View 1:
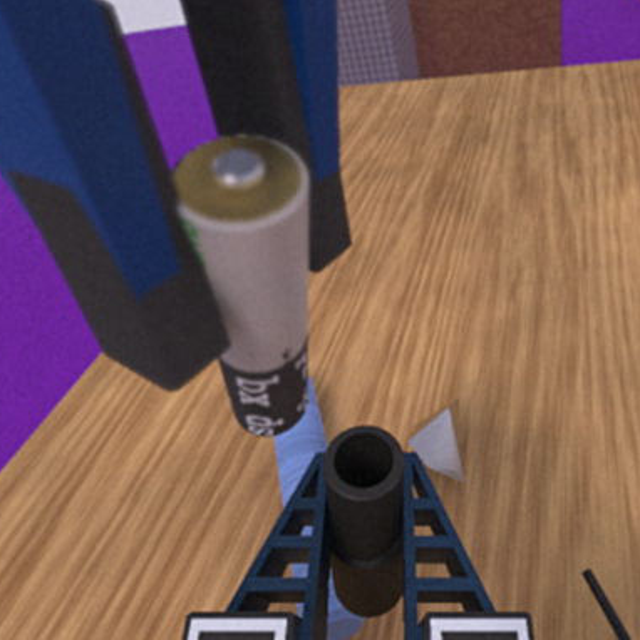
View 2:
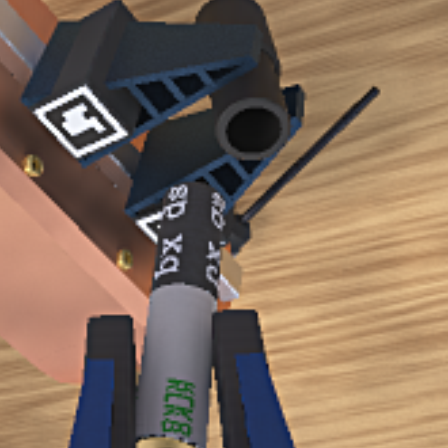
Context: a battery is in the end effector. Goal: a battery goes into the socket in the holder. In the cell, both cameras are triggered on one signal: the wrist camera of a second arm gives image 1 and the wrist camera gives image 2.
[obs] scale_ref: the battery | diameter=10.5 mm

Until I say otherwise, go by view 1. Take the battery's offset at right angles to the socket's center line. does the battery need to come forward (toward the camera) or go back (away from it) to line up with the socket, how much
back, 6 mm
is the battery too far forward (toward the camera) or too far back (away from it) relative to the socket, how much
too far forward, 6 mm
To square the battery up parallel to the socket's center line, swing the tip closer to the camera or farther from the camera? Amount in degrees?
Closer, 16 deg
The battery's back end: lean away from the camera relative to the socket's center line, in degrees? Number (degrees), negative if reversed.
-16
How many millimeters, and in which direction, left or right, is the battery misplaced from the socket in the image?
14 mm, left
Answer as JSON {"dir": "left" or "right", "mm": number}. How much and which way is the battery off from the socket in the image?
{"dir": "left", "mm": 14}
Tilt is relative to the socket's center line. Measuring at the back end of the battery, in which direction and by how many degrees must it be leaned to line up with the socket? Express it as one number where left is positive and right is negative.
+4°
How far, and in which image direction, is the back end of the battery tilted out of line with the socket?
4° to the right
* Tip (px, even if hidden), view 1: (271,400)
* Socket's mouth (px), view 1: (363,459)
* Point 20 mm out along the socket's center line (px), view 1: (360,391)
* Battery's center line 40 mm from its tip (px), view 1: (244,210)
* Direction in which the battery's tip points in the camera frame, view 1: [-0.12, 0.64, 0.76]
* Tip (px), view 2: (194,199)
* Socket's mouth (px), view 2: (253,130)
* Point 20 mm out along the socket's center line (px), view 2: (267,189)
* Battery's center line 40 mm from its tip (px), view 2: (170,424)
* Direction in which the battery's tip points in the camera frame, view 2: [0.15, -0.73, 0.67]
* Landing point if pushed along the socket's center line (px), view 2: (185,112)
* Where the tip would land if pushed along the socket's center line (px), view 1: (293,505)
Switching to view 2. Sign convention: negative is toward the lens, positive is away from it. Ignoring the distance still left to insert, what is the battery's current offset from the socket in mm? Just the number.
-7
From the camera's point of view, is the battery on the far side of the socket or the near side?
The near side
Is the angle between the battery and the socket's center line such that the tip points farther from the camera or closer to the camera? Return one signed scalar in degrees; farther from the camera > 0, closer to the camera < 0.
-13
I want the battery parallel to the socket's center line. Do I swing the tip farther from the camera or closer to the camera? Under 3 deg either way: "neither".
Farther
